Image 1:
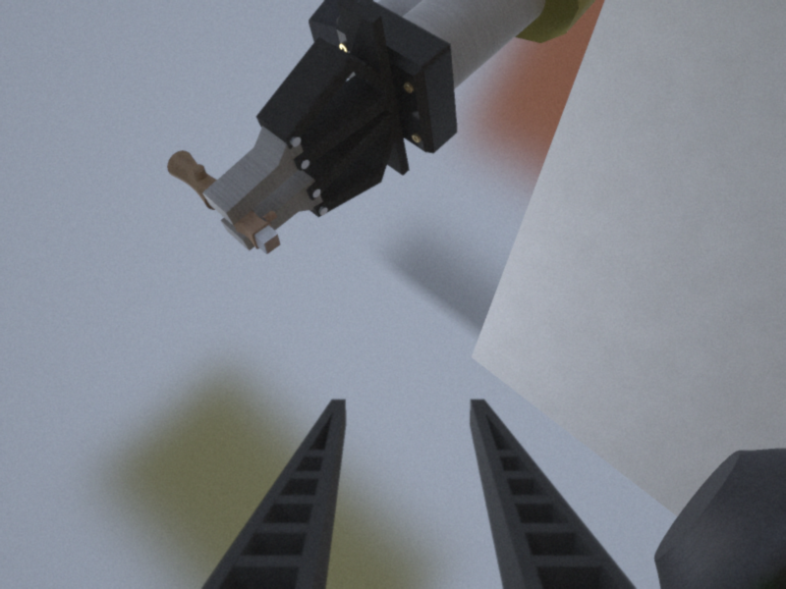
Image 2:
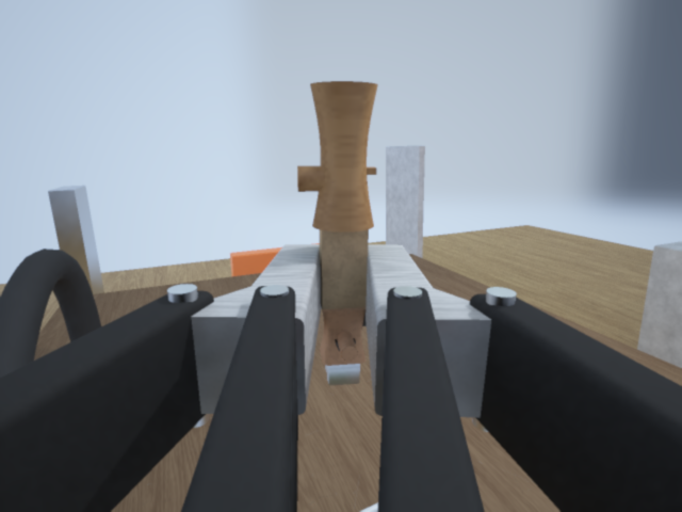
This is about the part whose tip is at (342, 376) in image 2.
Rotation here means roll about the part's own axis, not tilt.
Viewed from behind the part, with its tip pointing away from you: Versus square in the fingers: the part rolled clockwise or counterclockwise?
Counterclockwise
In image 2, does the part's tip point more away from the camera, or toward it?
Away
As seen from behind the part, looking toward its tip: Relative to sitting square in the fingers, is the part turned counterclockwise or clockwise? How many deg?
9° counterclockwise
